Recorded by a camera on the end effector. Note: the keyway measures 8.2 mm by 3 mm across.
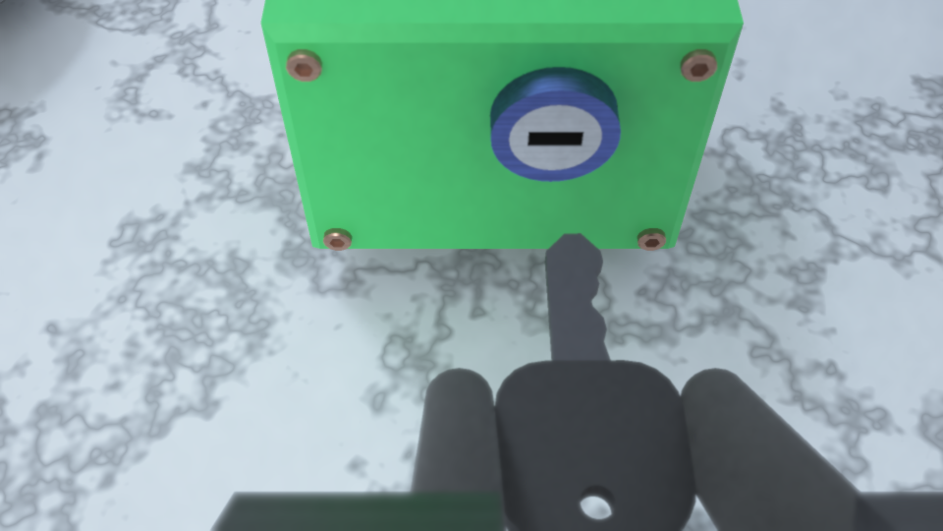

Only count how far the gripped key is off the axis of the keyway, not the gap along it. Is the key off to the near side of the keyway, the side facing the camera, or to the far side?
far

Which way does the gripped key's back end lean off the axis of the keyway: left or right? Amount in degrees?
0°

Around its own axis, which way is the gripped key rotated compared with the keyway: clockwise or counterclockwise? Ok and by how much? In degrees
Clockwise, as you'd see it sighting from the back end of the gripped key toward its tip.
0°

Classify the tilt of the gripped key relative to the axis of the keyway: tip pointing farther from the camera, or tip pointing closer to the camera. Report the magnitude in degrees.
Closer, 1°
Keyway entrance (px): (555, 138)
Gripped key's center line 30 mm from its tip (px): (589, 438)
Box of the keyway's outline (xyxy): [527, 131, 583, 145]
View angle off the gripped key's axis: 54°
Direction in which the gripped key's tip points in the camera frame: [-0.01, -0.82, 0.57]
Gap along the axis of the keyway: 17.1 mm
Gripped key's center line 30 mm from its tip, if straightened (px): (588, 436)
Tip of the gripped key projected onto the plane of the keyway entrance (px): (564, 148)
